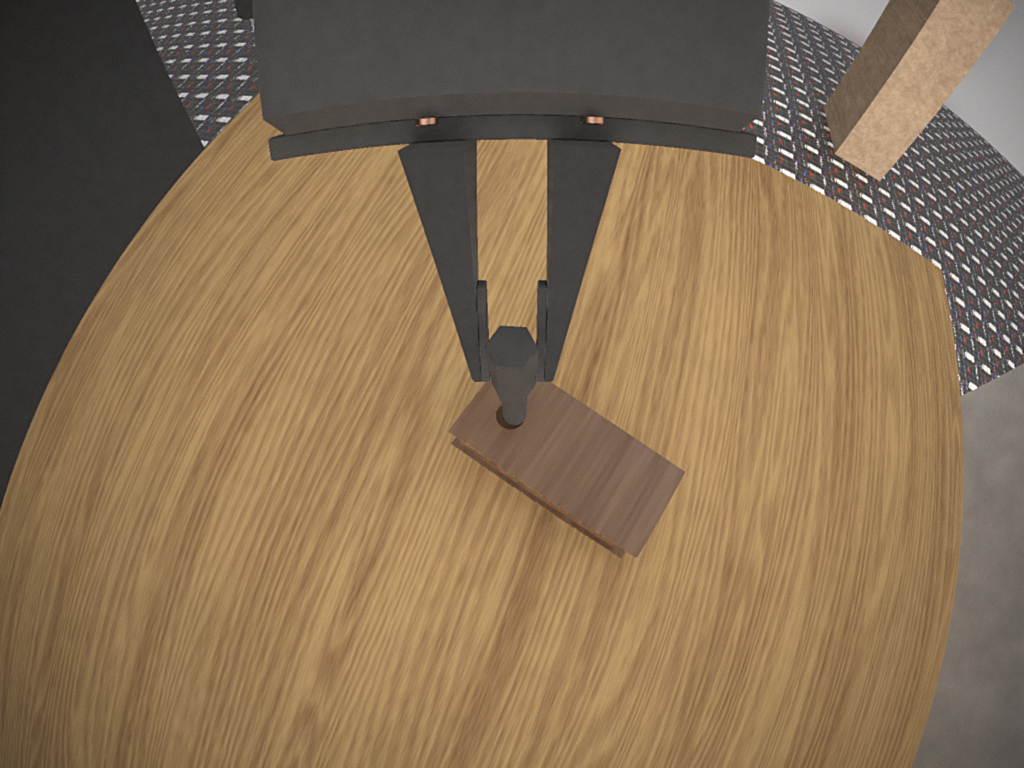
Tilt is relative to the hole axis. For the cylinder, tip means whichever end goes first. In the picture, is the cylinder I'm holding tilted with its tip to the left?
No
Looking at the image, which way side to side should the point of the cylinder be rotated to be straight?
Left
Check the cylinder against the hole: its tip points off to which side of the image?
Right
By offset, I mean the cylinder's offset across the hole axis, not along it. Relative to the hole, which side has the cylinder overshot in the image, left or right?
Right
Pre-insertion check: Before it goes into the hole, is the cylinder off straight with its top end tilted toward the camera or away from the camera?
Its top end is tilted 4° toward the camera.
